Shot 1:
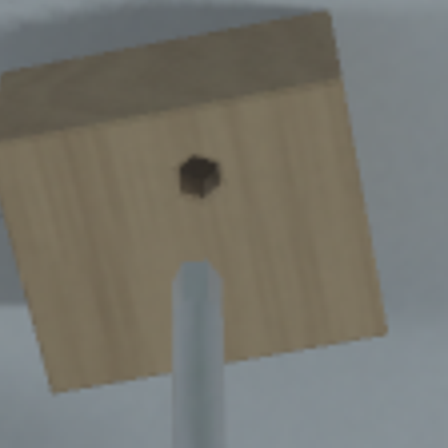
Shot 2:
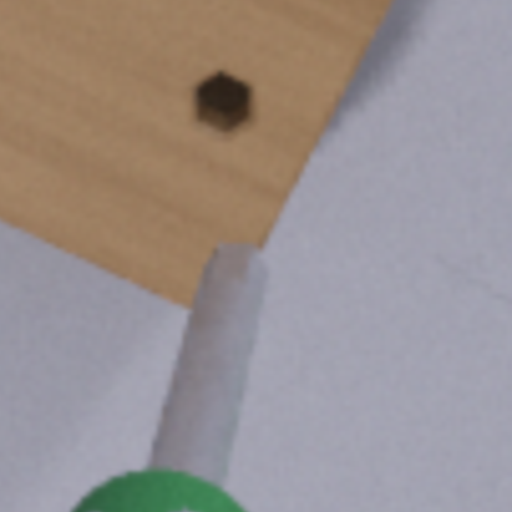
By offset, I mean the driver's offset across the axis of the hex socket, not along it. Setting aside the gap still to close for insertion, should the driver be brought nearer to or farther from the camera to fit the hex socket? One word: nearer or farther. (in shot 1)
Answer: farther

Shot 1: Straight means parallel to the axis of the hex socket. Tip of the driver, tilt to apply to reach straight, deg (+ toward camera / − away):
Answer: -2.1°

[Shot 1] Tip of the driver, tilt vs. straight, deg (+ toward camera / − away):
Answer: 2.1°

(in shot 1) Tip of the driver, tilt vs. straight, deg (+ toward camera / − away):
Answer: 2.1°

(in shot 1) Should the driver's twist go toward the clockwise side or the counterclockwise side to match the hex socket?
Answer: clockwise
